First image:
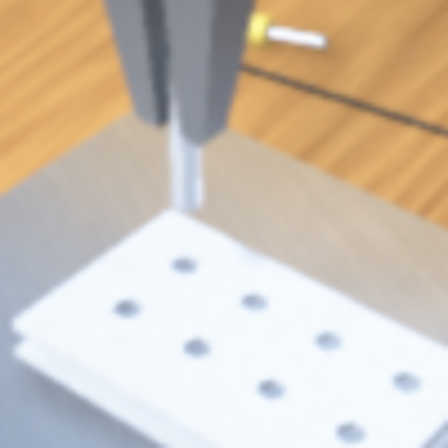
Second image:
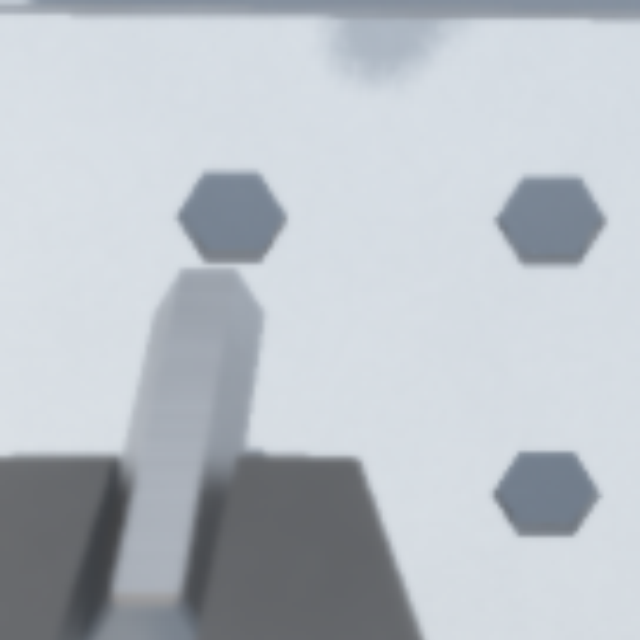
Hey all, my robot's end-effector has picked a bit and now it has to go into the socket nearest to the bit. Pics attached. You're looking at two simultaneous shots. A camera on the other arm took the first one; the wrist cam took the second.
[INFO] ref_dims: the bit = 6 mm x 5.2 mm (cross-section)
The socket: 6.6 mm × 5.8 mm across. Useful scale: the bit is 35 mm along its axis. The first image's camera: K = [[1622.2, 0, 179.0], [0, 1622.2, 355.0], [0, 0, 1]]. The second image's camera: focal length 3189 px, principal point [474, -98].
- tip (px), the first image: [186, 205]
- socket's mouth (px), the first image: [185, 265]
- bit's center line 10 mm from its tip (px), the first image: [185, 164]
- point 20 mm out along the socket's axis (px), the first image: [183, 187]
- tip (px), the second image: [210, 310]
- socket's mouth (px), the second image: [232, 218]
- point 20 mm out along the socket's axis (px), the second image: [203, 366]
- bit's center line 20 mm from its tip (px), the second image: [177, 486]
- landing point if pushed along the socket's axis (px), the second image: [231, 202]
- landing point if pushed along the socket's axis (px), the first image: [188, 263]
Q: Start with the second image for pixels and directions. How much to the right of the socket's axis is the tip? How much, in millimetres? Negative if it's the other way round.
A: 0
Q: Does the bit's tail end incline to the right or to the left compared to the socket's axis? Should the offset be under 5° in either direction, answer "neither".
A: neither
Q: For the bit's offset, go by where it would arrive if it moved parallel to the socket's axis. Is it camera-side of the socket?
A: Yes.
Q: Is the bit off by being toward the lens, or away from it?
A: Toward the lens, 1 mm.
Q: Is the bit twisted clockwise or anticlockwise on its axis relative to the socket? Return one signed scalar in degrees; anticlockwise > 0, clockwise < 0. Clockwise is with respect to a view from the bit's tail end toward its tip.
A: 0.4
